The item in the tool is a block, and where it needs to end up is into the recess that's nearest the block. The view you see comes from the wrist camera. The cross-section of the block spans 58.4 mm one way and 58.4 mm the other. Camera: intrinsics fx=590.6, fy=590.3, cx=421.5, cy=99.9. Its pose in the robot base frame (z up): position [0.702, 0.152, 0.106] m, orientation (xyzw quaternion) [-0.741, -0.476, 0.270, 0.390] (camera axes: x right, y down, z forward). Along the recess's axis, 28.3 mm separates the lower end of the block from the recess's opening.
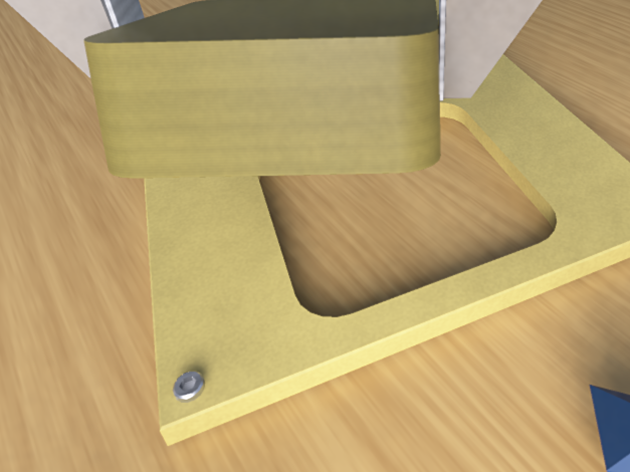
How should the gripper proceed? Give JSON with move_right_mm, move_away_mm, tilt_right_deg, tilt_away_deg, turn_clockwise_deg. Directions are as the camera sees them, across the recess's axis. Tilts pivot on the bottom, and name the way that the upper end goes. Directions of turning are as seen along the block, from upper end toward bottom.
{"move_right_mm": 19.7, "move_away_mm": 6.5, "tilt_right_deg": -3, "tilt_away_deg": -17, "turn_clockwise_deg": -24}

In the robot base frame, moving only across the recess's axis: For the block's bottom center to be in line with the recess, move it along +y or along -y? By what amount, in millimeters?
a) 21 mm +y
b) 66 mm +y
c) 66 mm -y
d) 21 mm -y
a

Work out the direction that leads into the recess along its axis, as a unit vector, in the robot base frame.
[0.00, 0.00, -1.00]

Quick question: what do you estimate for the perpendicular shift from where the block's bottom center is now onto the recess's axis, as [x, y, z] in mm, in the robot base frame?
[-1.6, 20.7, 0.0]

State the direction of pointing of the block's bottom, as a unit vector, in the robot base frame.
[0.26, -0.12, -0.96]

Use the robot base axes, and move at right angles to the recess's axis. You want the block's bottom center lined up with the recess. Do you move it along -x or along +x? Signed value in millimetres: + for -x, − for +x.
2
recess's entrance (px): (396, 187)
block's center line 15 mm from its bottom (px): (295, 51)
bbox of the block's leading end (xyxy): [90, 82, 441, 179]
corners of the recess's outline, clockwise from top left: (249, 151), (452, 96), (573, 230), (306, 330)
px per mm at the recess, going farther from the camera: 2.7
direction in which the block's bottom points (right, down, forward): [0.02, 0.96, 0.28]
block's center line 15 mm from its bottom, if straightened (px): (290, 58)
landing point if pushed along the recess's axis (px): (318, 216)
